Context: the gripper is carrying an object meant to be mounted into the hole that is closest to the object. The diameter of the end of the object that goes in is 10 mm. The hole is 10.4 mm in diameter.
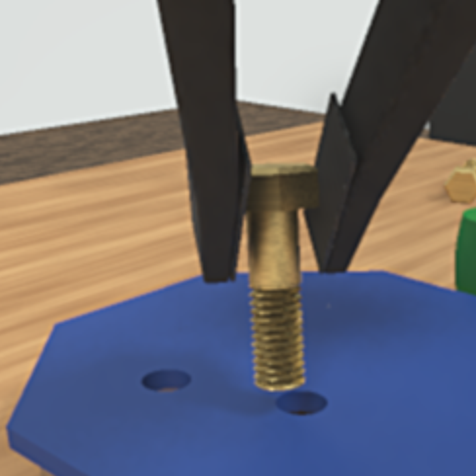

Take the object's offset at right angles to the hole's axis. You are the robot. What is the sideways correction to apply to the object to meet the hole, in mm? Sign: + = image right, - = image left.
+4.3 mm
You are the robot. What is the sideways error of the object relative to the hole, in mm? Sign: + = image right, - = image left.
-4.3 mm
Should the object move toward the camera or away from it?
away
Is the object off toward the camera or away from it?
toward
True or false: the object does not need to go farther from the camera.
False
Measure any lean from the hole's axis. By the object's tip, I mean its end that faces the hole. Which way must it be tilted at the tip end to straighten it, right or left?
left
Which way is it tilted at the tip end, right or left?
right
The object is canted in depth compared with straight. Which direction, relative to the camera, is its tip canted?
Toward the camera
